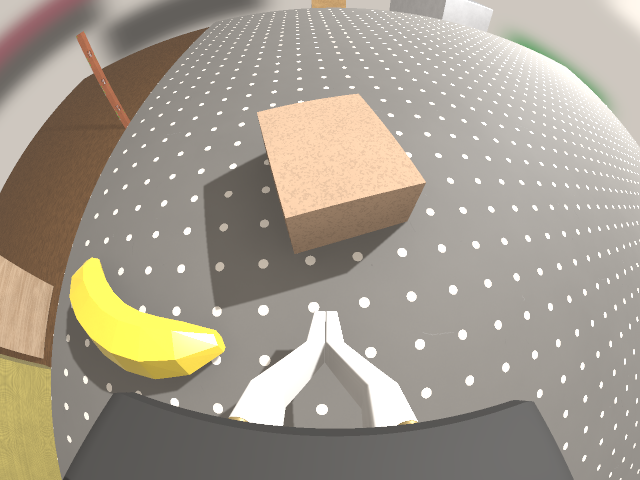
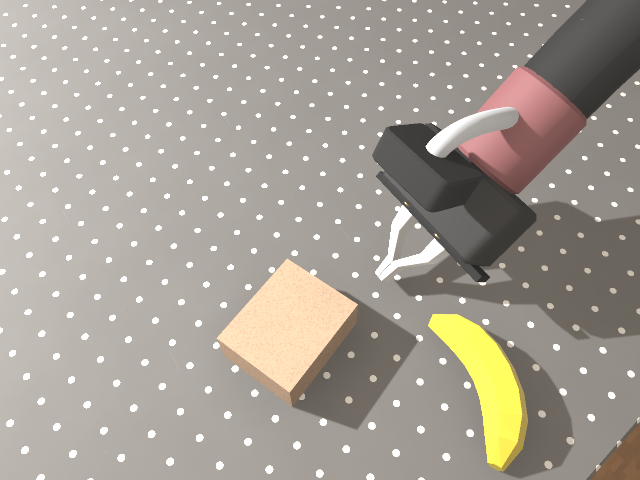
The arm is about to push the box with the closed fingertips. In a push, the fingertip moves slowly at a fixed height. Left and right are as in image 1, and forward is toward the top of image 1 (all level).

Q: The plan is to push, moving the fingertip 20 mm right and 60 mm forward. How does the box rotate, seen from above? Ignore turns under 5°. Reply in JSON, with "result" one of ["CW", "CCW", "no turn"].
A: {"result": "CCW"}

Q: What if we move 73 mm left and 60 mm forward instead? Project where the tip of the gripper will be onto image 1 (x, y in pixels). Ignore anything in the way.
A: (193, 207)
